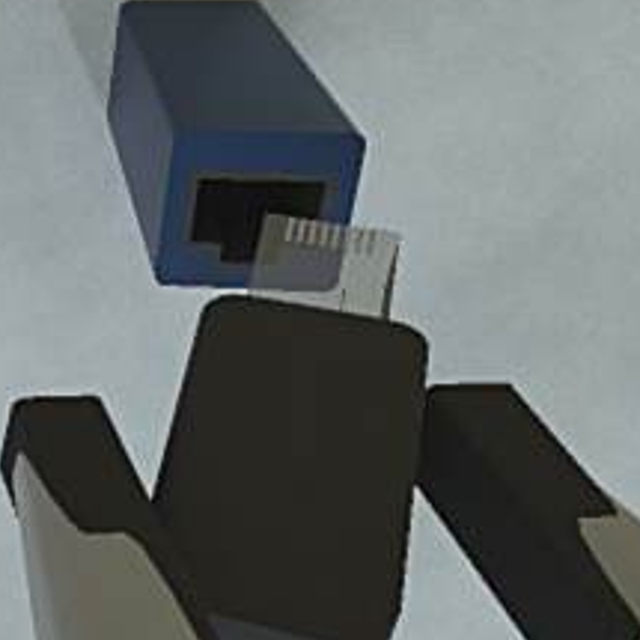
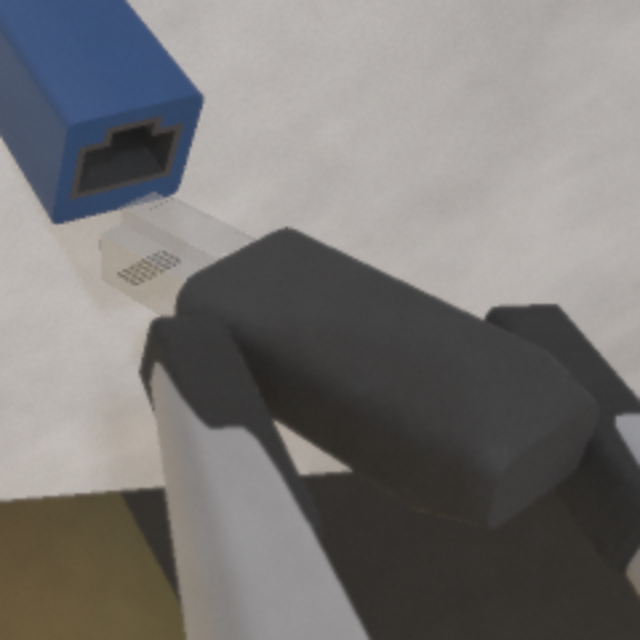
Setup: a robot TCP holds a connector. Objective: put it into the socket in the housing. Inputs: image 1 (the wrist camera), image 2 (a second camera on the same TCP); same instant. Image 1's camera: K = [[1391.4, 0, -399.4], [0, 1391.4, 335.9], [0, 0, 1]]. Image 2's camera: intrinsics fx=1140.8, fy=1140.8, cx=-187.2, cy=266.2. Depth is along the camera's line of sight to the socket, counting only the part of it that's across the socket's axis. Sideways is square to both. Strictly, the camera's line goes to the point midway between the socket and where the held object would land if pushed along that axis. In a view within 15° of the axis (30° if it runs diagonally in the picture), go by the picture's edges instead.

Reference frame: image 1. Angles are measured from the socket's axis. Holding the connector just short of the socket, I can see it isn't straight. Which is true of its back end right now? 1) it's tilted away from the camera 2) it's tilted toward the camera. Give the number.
1

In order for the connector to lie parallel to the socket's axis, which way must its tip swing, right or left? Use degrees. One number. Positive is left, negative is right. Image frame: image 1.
21

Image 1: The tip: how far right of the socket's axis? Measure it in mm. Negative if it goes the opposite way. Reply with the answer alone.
4.0

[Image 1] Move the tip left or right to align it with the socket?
left
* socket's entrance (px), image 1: (256, 212)
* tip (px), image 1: (325, 248)
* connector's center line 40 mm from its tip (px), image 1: (266, 558)
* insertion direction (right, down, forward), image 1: [0.22, -0.45, 0.86]
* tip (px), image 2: (136, 237)
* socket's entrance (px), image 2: (125, 161)
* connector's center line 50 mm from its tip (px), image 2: (543, 465)
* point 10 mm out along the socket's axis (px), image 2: (163, 215)
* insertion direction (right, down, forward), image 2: [-0.28, -0.72, 0.64]
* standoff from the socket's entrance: 11.4 mm
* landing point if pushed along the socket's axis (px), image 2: (94, 175)
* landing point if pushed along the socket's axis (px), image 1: (300, 204)
